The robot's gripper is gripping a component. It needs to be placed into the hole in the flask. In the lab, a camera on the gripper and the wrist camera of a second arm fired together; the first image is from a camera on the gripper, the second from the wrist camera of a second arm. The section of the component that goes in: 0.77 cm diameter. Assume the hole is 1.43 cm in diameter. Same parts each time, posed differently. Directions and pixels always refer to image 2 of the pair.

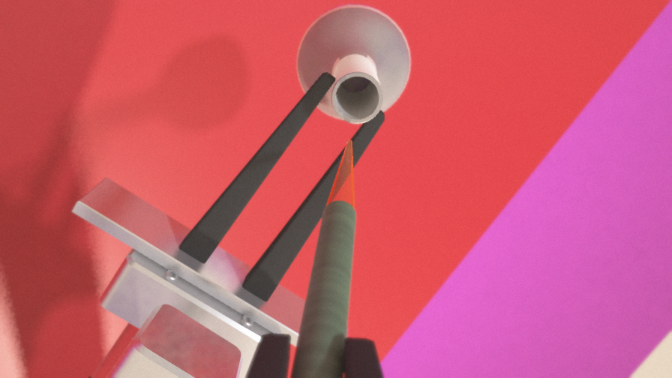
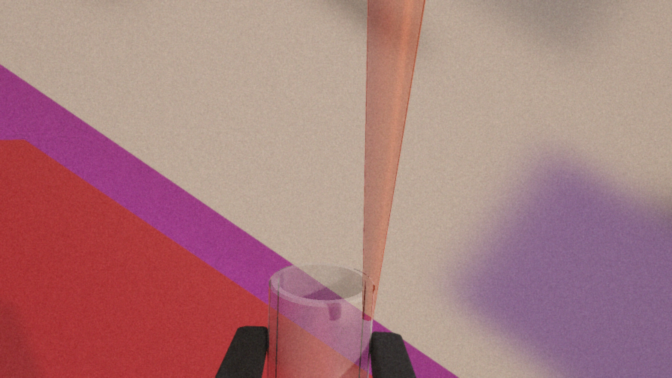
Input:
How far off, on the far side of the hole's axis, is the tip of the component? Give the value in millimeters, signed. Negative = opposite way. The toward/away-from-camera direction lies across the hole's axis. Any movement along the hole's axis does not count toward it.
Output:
-12.9

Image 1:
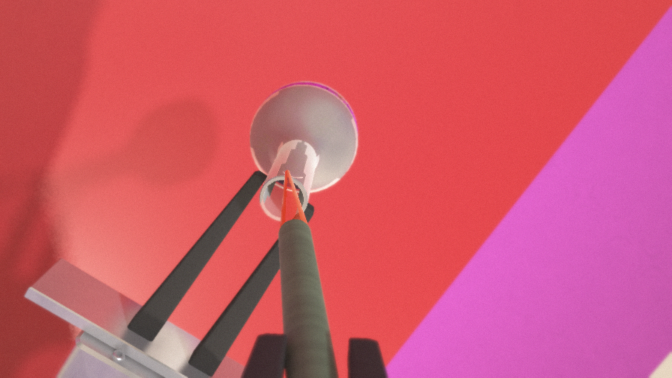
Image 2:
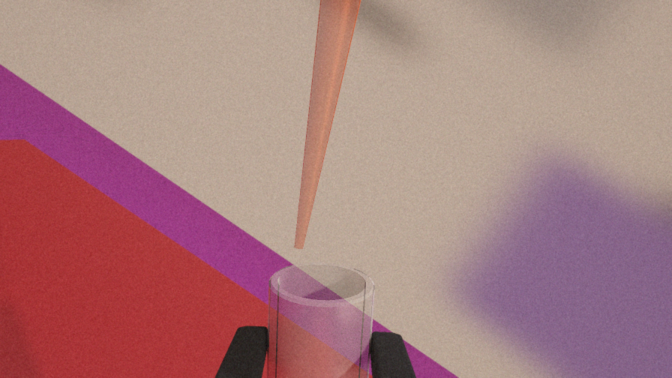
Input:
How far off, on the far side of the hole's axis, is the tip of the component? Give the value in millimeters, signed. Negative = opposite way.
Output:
9.8

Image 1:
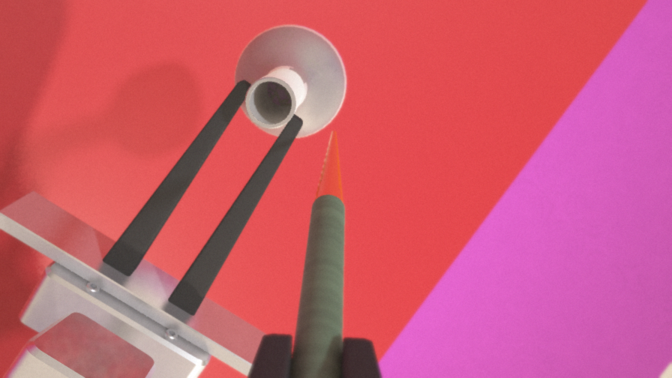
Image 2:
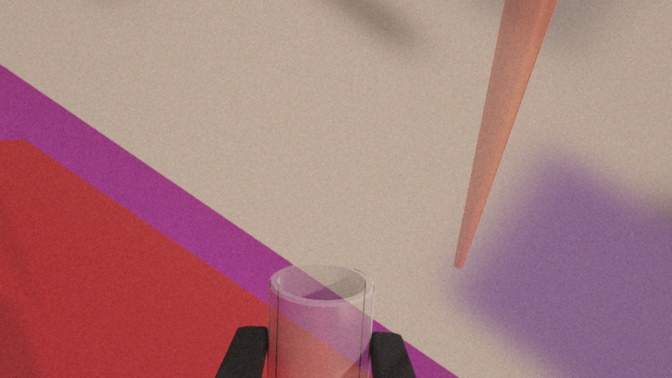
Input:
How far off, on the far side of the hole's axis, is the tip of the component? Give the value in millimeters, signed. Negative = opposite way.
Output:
7.2

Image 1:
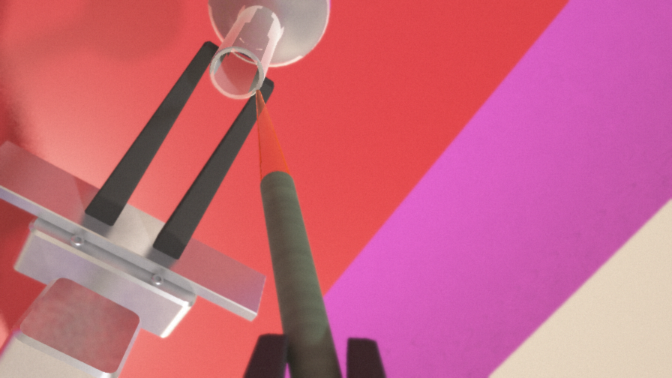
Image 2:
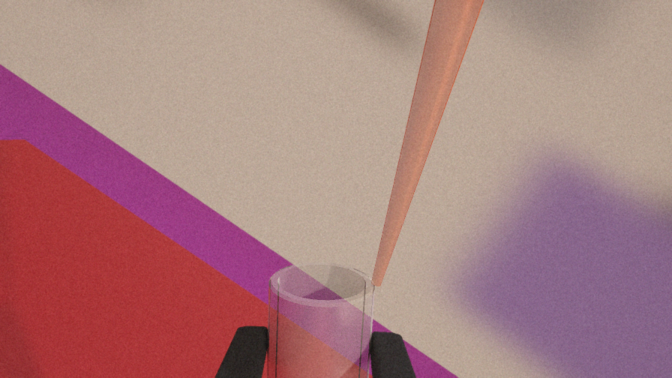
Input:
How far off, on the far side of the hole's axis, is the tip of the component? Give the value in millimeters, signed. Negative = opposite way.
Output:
-0.7

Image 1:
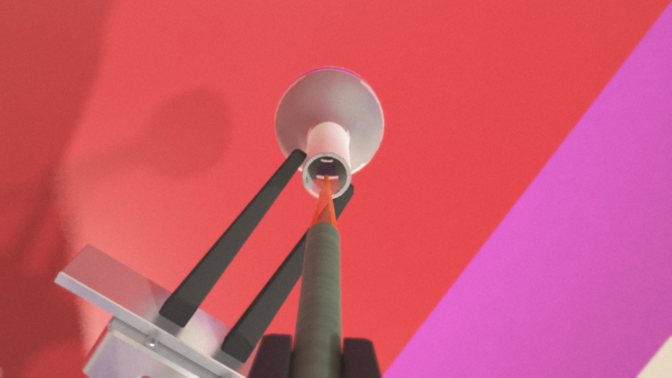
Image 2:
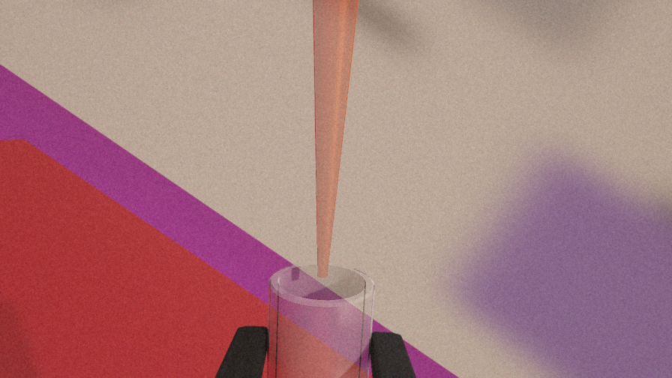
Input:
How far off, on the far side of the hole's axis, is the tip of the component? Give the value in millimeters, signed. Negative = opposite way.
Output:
0.0

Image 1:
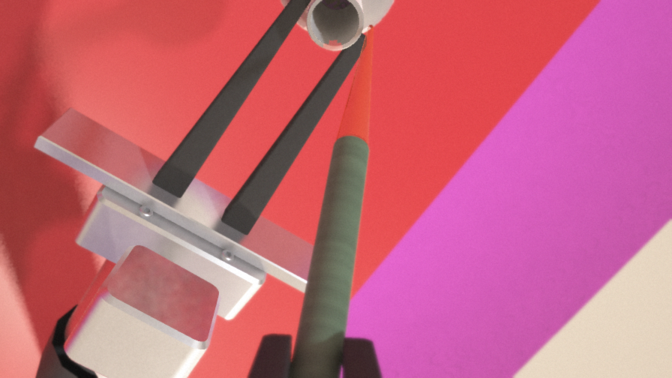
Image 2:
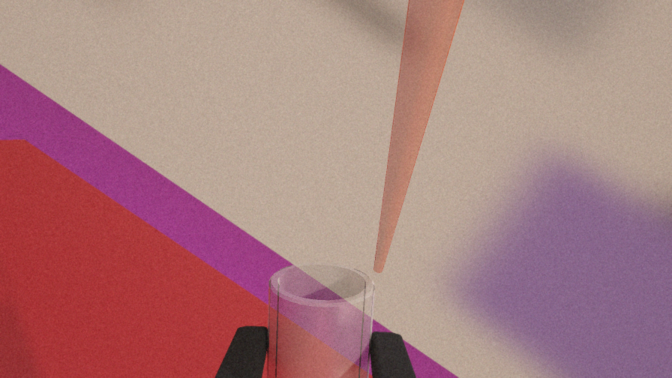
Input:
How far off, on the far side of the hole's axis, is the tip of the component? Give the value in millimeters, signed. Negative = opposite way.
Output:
5.4
